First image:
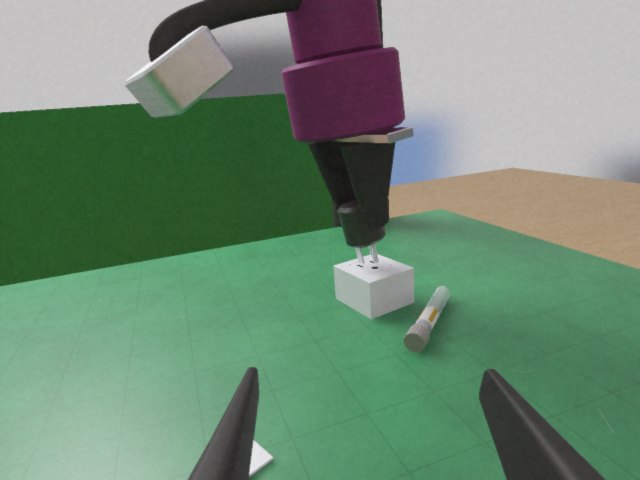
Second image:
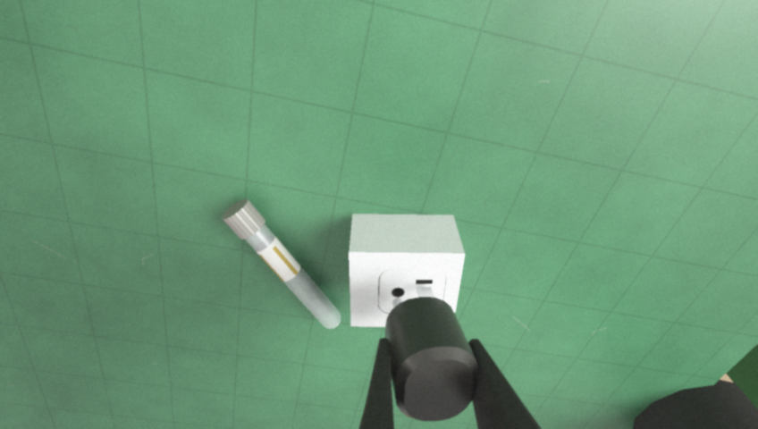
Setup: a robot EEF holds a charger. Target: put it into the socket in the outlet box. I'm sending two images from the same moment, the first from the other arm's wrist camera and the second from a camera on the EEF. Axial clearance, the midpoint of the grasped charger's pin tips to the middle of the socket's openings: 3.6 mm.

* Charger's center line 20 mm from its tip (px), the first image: (365, 238)
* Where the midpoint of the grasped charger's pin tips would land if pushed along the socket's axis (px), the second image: (410, 295)
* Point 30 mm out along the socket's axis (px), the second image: (417, 348)
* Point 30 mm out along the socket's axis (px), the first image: (368, 229)
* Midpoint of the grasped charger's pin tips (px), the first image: (371, 261)
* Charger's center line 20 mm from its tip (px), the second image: (420, 331)
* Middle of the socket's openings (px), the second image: (411, 292)
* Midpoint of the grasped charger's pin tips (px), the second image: (411, 301)
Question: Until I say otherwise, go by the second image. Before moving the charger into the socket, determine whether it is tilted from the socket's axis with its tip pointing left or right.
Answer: Left
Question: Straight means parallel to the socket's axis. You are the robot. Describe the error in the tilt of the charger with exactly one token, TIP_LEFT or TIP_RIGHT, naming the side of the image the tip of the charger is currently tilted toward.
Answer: TIP_LEFT
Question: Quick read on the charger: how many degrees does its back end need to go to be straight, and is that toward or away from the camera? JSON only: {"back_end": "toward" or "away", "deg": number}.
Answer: {"back_end": "away", "deg": 8}
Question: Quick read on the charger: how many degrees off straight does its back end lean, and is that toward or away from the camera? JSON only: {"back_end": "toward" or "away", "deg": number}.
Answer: {"back_end": "toward", "deg": 8}
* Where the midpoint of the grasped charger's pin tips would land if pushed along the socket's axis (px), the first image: (372, 265)
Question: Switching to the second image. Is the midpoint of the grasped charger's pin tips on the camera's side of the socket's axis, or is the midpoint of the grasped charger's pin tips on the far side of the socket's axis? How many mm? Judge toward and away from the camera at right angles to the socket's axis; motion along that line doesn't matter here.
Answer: 1.4 mm to the far side
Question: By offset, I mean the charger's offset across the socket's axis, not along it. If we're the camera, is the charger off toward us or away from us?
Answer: away from us
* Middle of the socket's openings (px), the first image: (370, 265)
